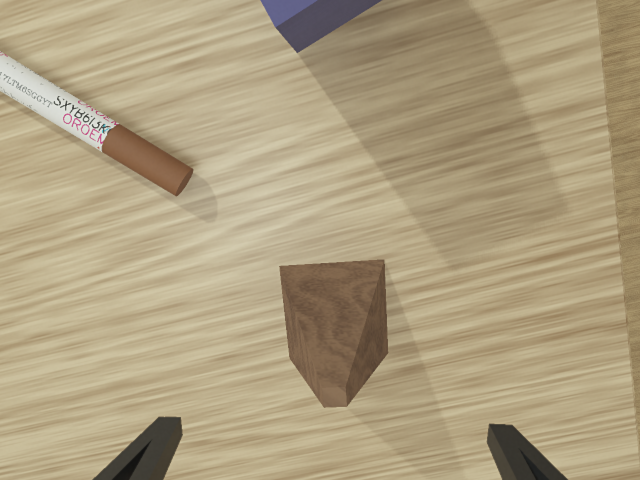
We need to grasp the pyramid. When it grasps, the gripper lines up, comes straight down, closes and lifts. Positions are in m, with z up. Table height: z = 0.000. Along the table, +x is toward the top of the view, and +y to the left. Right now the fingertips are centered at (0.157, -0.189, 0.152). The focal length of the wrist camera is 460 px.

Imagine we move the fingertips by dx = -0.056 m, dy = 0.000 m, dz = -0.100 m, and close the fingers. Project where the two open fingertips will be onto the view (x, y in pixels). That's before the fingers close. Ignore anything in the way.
(263, 379) and (405, 381)

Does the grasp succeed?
Yes.

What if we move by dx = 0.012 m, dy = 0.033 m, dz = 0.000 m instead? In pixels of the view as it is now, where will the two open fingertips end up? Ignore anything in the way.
(18, 372) and (328, 378)

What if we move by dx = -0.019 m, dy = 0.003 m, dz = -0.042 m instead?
(219, 385) and (426, 389)
